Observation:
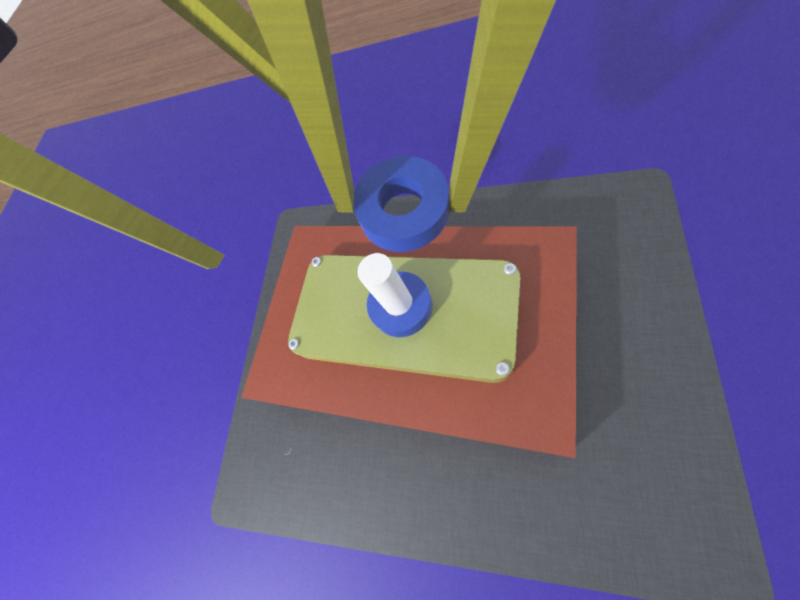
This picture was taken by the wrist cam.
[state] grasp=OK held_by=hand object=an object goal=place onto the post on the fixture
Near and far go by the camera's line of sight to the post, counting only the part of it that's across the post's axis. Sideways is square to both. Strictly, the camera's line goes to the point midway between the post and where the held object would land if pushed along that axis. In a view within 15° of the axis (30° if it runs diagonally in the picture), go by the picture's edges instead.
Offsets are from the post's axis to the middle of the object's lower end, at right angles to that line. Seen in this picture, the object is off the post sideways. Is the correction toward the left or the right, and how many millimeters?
Toward the left, 21.8 mm

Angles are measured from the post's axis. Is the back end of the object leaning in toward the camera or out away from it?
toward

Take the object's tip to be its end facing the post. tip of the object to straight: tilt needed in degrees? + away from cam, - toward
-6°

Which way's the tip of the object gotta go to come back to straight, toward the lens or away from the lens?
Toward

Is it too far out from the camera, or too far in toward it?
Too far out from the camera, 3.9 mm.

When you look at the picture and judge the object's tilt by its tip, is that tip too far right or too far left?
The tip is too far left.

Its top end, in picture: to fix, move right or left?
left
